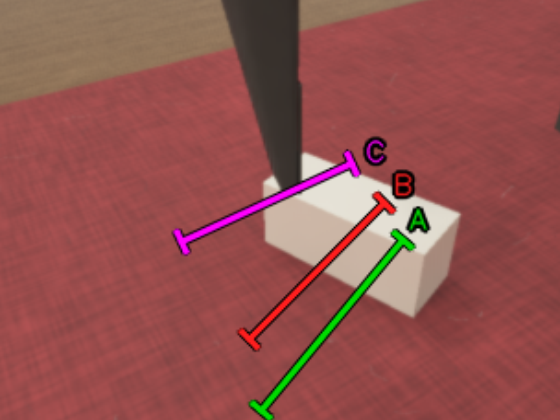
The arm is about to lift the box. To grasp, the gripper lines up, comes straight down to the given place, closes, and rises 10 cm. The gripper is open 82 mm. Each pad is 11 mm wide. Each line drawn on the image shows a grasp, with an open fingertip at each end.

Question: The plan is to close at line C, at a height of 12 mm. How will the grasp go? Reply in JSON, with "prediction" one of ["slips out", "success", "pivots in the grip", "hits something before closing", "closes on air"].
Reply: {"prediction": "slips out"}
